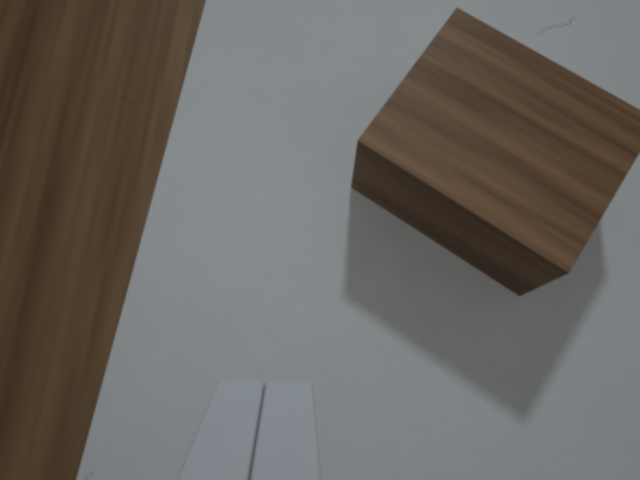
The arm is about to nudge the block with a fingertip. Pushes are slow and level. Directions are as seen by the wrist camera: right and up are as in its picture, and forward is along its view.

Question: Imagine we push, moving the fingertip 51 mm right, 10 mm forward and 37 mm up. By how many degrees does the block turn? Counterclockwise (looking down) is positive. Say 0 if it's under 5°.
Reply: 34

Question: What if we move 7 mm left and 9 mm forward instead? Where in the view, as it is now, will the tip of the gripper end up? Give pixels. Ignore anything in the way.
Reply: (237, 396)
